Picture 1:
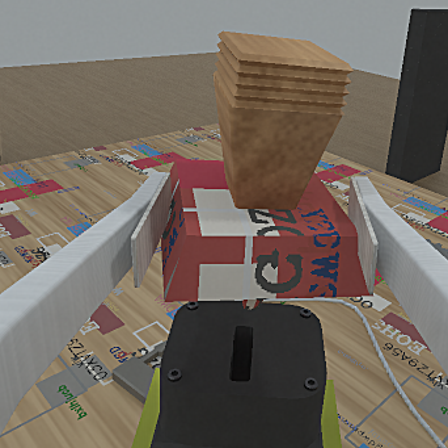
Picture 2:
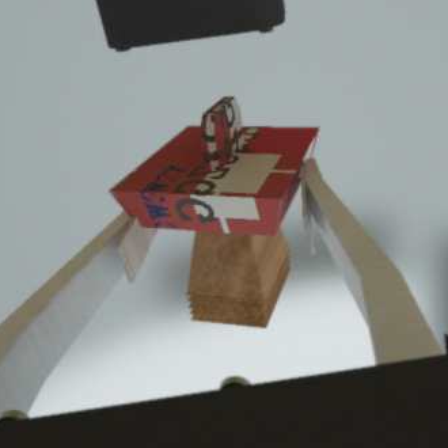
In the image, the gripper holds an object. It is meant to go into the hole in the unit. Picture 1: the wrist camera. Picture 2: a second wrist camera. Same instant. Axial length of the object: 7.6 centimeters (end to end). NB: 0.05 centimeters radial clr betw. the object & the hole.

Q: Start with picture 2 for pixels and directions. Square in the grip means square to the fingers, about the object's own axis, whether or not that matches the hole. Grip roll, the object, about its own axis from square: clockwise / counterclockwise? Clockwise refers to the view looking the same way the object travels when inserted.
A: Counterclockwise

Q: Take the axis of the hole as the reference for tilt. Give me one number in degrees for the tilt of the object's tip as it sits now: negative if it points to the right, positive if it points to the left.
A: -3°

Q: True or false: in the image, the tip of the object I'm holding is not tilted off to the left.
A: True

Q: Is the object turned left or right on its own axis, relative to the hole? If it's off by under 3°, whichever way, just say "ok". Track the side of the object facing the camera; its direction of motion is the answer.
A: Left

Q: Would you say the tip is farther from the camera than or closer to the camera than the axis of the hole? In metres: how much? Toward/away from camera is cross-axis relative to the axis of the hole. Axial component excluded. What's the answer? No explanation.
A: Closer, 0.0009 m
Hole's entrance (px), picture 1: (242, 351)
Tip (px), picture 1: (245, 289)
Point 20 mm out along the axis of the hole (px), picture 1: (245, 300)
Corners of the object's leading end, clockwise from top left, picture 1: (233, 271), (247, 271), (258, 309), (244, 309)
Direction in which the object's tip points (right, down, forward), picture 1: [-0.14, 0.94, 0.33]
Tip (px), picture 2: (219, 105)
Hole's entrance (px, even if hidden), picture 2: (204, 29)
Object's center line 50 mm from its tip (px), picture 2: (236, 236)
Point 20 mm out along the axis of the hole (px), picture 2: (216, 91)
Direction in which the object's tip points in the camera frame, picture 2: [-0.07, -0.92, -0.38]
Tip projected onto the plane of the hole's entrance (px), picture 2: (204, 29)
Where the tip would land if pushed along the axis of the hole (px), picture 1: (241, 353)
